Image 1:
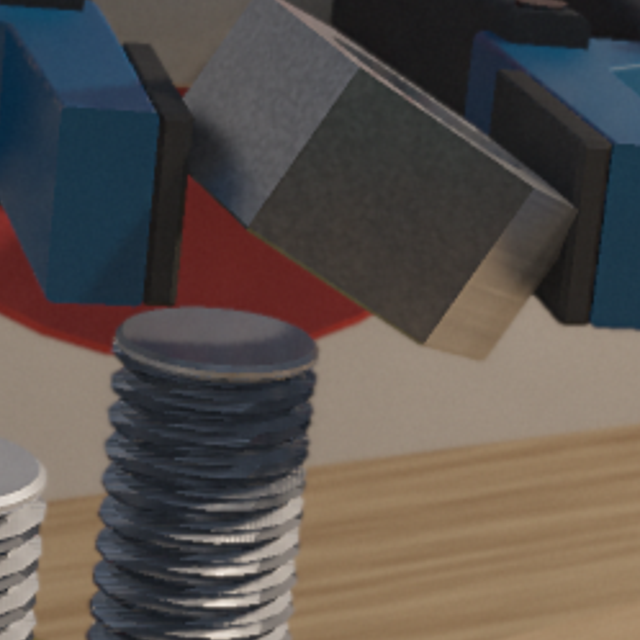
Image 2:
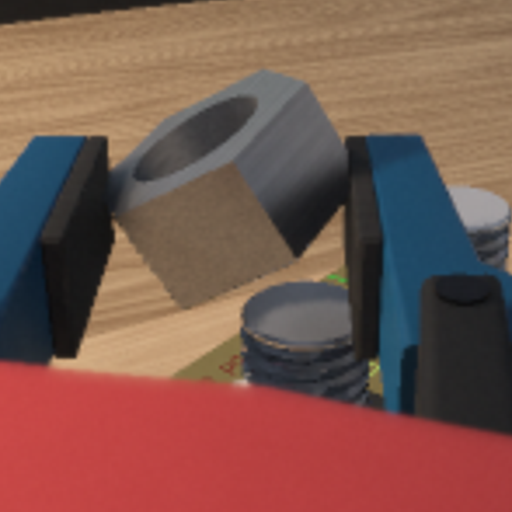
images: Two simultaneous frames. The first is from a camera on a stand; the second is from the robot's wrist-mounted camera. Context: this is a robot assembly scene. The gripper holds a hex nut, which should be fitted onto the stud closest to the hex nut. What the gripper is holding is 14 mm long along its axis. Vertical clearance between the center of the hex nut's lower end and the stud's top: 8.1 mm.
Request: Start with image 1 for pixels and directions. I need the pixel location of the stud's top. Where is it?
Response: x=218, y=335
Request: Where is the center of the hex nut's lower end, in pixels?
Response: x=320, y=254
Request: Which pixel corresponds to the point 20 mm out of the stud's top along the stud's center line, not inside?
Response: x=244, y=76
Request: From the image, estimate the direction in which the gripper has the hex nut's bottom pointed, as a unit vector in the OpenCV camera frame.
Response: [-0.58, 0.82, 0.05]
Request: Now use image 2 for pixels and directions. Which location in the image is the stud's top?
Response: x=306, y=309
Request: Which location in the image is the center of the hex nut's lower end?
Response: x=254, y=229
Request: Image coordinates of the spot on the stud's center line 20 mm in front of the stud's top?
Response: x=307, y=152
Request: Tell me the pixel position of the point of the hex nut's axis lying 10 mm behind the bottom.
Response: x=211, y=162
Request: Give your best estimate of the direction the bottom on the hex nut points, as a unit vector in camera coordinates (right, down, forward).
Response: [0.49, 0.80, 0.35]
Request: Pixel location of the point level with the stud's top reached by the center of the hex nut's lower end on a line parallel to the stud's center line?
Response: x=255, y=289
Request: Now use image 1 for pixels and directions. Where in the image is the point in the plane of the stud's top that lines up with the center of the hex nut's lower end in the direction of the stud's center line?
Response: x=308, y=360
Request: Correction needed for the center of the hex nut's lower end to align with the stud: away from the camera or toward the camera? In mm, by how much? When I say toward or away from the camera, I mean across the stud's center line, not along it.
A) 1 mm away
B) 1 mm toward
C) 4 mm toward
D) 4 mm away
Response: D
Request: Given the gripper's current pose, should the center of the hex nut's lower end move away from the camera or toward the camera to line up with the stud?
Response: away
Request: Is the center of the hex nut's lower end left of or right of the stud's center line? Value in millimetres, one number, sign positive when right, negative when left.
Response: 7
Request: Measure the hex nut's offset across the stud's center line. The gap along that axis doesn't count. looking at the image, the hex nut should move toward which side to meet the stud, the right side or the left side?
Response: the left side
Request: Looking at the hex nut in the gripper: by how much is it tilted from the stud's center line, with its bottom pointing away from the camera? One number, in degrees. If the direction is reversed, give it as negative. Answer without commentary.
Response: -7.0
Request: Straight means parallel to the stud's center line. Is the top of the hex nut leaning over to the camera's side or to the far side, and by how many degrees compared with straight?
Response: To the far side, 7.0 degrees.
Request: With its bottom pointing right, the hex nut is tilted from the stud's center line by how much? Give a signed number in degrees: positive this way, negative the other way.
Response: -28.9
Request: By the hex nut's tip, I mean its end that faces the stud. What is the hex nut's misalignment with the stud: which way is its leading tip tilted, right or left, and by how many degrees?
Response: Left, 28.9 degrees
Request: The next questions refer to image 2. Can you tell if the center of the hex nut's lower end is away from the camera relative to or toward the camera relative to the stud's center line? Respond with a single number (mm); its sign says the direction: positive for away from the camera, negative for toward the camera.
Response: 5
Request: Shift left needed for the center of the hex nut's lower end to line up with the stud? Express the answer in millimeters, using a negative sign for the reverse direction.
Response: -6
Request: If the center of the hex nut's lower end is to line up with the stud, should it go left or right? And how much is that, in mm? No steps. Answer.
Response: right, 6 mm
